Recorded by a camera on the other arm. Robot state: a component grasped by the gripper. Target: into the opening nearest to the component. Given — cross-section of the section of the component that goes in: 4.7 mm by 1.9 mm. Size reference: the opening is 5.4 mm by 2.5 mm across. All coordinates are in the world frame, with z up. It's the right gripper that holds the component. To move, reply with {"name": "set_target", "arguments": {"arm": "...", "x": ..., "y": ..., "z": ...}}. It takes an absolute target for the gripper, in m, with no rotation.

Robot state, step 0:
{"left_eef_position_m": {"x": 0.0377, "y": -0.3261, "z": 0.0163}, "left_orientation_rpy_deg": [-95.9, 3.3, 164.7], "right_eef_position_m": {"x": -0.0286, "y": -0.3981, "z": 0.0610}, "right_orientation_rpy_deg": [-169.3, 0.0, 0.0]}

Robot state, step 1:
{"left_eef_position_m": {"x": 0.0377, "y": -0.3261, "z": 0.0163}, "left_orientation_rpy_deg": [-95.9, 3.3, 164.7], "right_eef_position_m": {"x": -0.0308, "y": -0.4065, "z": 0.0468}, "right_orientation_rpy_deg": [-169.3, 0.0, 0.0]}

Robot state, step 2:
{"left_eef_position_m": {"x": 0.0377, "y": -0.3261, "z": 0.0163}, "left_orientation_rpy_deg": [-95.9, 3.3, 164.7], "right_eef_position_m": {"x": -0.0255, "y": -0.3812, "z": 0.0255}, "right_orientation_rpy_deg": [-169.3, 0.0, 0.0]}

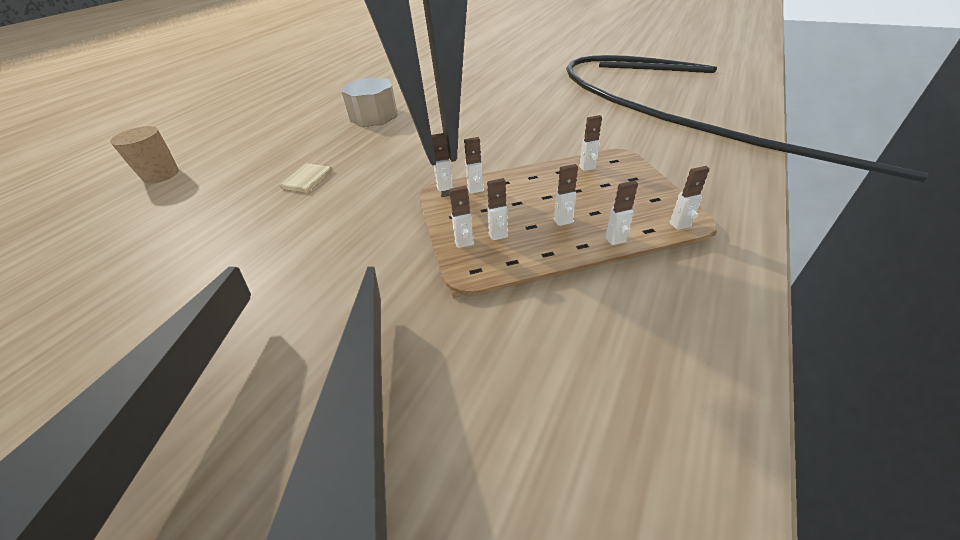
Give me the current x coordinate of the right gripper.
-0.0255 m

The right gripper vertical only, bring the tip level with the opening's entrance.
{"name": "set_target", "arguments": {"arm": "right", "x": -0.0255, "y": -0.3812, "z": 0.0254}}

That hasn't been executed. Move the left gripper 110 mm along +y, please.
{"name": "set_target", "arguments": {"arm": "left", "x": 0.0377, "y": -0.2161, "z": 0.0163}}
